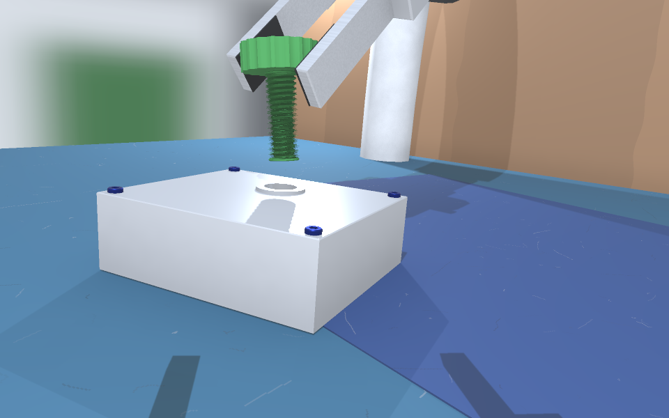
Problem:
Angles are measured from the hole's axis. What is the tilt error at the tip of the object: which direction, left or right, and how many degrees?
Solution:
Right, 5°
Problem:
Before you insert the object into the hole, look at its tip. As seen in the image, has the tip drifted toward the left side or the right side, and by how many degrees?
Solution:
The right side, 5 degrees
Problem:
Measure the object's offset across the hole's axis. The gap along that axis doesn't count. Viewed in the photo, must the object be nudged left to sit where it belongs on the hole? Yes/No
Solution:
Yes
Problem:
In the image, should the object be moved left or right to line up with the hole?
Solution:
Left
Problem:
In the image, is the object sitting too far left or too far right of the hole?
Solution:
Right
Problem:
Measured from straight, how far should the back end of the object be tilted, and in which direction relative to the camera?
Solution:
5°, toward the camera
